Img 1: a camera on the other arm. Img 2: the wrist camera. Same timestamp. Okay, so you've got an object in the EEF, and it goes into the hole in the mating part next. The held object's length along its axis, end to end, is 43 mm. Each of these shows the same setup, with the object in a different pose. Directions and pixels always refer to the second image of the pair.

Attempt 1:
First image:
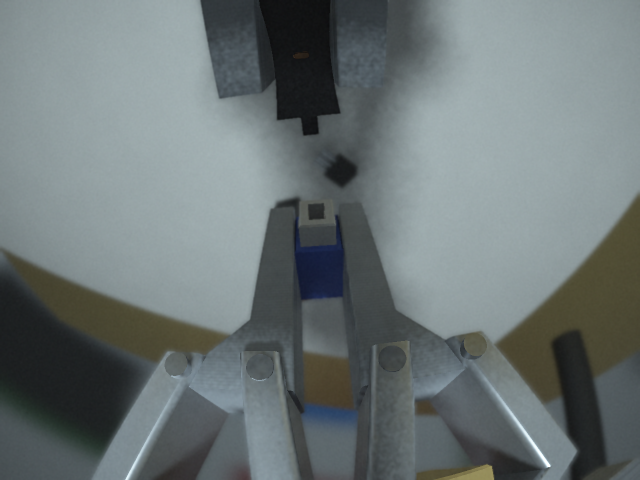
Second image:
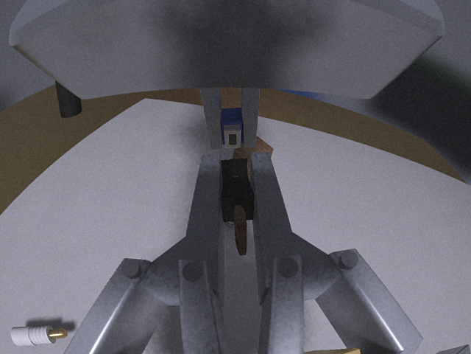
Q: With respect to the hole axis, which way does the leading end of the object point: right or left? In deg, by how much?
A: left, 3°

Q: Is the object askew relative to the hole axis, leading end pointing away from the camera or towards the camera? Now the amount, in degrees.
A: away, 3°

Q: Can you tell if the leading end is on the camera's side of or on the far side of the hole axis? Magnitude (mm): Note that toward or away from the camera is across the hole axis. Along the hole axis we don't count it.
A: far side, 0.1 mm

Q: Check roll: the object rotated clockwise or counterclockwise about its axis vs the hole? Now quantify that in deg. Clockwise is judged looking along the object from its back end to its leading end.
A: 0°
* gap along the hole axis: 19.5 mm

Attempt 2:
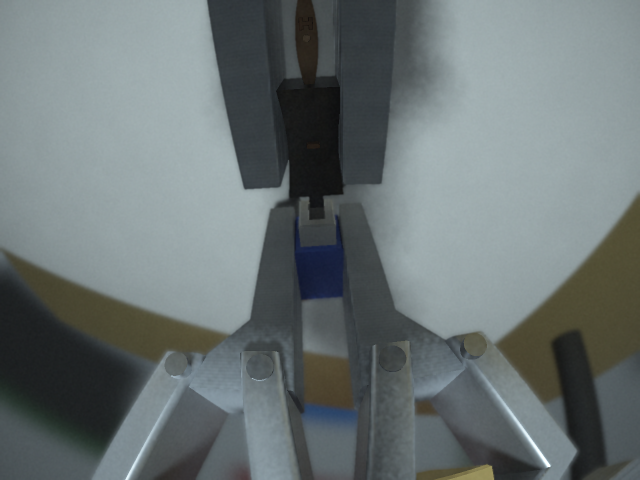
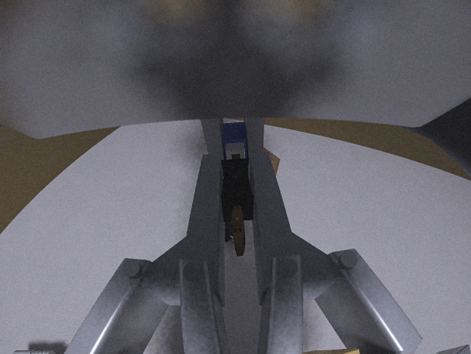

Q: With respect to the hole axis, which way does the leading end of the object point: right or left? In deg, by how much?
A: 0°

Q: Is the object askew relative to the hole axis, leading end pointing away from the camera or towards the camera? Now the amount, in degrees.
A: 0°

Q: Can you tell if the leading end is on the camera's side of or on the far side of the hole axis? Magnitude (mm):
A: camera's side, 0.2 mm

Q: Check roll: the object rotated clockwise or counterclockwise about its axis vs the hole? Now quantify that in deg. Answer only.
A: 0°
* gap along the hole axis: 3.0 mm

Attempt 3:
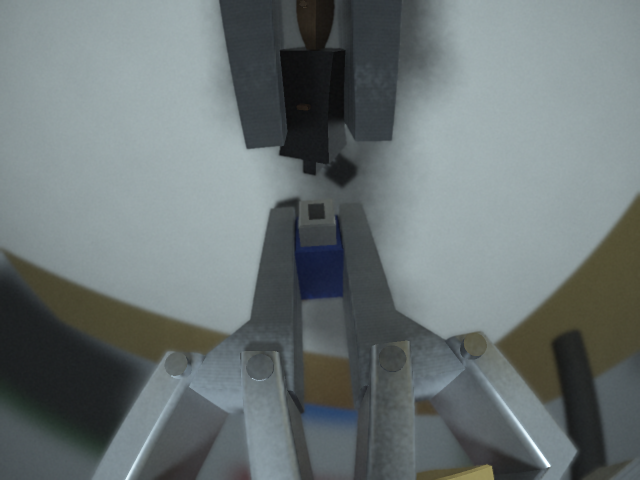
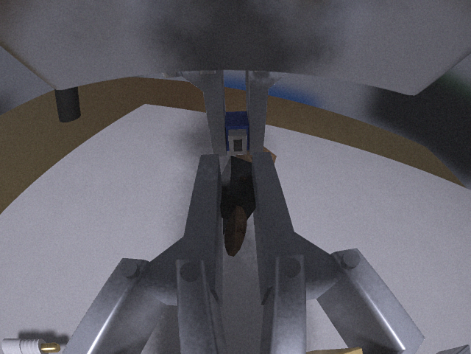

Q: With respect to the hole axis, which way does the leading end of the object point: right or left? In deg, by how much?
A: right, 4°

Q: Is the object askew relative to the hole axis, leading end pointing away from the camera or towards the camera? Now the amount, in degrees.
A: 0°

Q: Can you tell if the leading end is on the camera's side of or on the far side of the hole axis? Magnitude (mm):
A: far side, 3.3 mm

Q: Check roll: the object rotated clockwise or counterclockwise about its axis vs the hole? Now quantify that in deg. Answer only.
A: clockwise, 24°
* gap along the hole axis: 8.9 mm
